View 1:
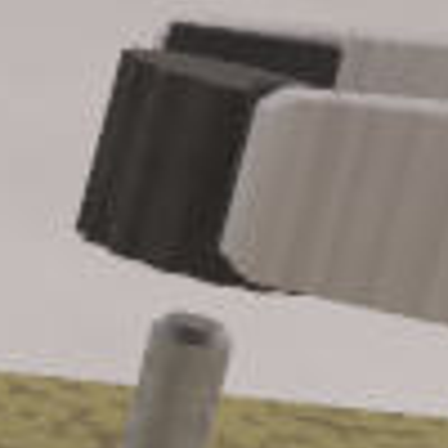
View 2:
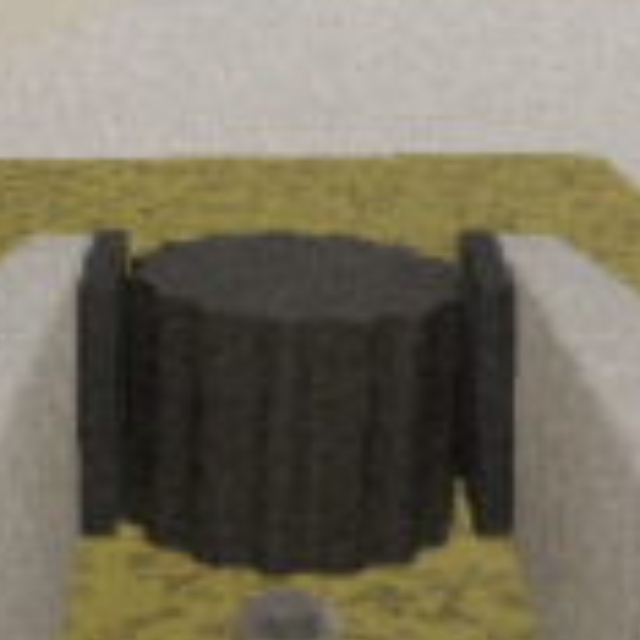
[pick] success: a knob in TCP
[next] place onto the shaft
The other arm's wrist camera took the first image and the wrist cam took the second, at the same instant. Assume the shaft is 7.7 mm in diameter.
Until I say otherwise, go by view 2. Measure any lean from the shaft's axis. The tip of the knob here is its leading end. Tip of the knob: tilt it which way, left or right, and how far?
3° to the right
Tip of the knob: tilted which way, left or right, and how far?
3° to the left
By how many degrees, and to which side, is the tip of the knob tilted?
3° to the left
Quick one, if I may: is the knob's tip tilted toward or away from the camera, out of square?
Away
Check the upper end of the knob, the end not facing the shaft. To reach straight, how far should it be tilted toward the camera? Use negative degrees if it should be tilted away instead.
-3°
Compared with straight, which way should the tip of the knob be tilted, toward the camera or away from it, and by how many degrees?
Toward the camera, 3°
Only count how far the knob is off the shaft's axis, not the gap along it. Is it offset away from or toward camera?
Away
